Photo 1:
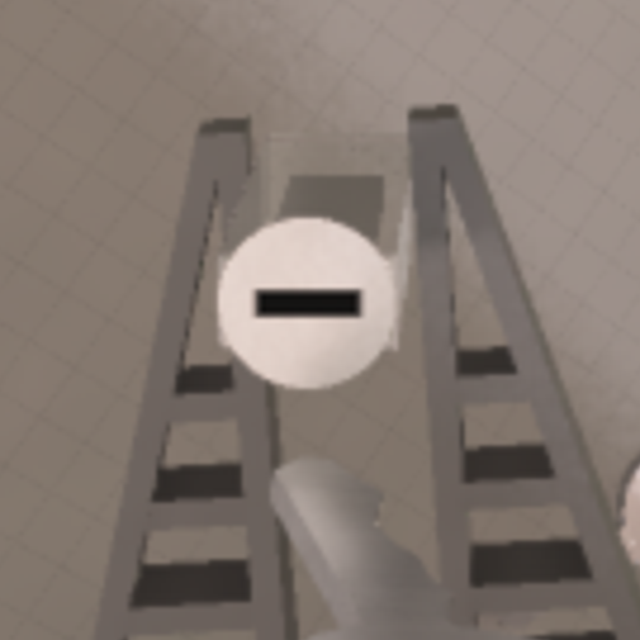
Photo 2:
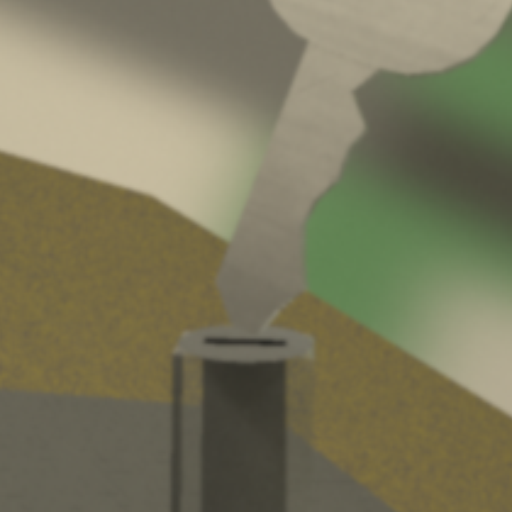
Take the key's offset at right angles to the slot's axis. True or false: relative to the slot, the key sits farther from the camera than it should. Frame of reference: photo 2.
False
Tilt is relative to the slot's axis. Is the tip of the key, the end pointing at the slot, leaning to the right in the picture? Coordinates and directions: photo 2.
No
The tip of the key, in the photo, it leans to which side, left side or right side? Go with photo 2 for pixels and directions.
left
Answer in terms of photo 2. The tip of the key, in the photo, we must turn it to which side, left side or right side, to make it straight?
right
